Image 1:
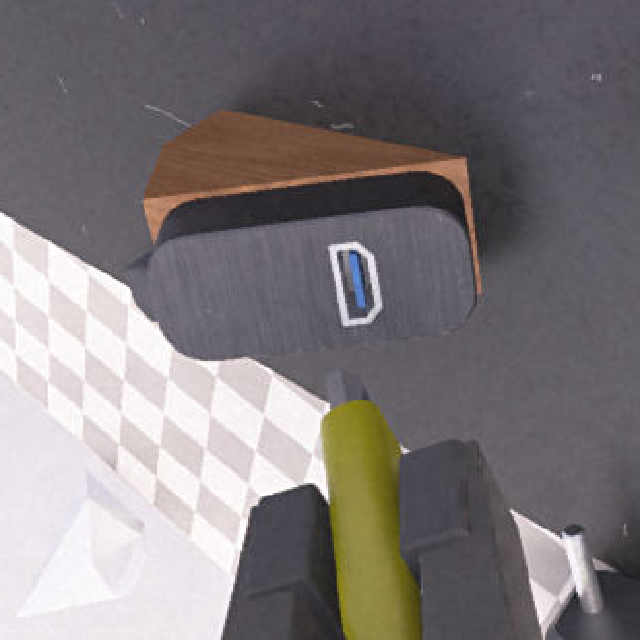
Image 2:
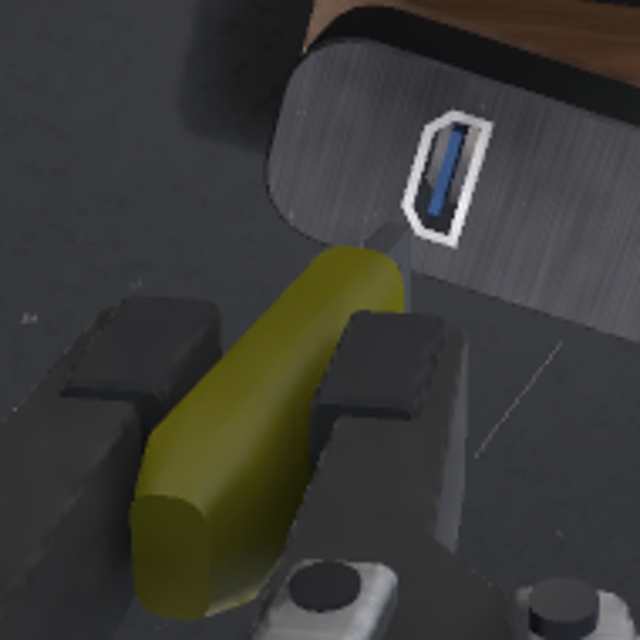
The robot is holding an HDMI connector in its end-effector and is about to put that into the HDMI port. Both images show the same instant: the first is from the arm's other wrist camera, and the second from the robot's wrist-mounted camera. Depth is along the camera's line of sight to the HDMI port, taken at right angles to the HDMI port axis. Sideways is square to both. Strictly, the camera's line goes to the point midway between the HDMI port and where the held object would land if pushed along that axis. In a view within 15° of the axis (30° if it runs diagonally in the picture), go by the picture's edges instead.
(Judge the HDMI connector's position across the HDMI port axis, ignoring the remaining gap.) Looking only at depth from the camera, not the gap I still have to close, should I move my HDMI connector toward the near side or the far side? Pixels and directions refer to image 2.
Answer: Toward the far side.
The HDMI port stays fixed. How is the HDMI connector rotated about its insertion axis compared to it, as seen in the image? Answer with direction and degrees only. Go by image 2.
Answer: counterclockwise 15 degrees
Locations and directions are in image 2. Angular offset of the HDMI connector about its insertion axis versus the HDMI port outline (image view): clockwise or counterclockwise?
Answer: counterclockwise
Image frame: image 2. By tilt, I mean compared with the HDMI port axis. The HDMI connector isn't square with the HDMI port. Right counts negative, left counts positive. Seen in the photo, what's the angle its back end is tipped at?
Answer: 7°
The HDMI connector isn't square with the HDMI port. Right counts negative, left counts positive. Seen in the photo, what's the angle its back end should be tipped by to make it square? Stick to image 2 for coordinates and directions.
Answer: -7°
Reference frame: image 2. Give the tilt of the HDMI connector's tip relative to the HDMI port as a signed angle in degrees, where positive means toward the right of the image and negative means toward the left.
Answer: +7°
